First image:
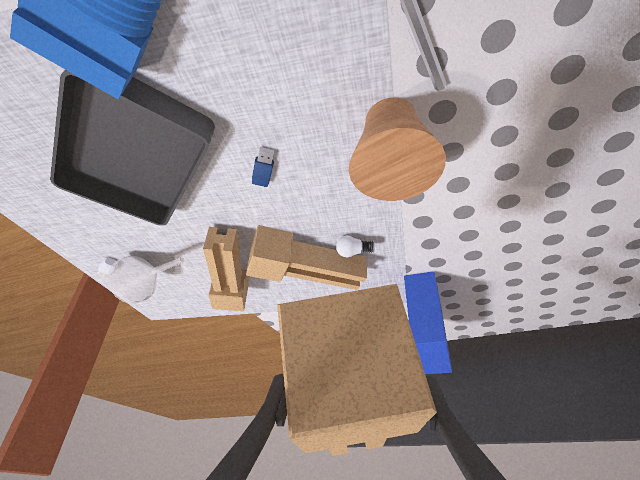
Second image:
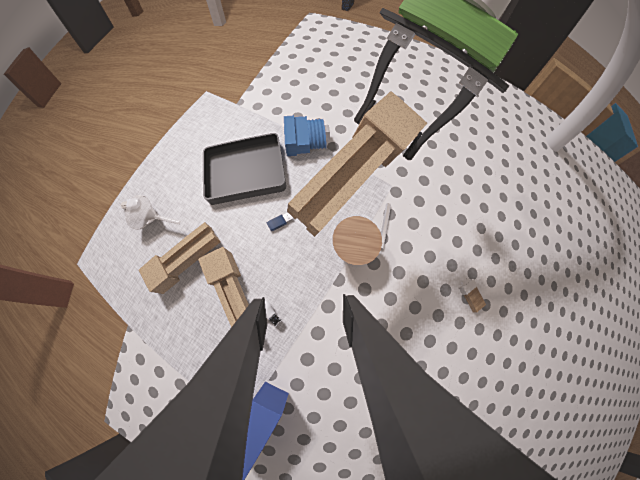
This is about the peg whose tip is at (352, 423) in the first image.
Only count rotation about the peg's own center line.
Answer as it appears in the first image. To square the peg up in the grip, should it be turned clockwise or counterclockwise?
clockwise
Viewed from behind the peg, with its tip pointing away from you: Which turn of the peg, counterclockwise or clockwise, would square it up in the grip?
clockwise
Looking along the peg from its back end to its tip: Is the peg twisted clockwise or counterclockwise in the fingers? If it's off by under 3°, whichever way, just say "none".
counterclockwise
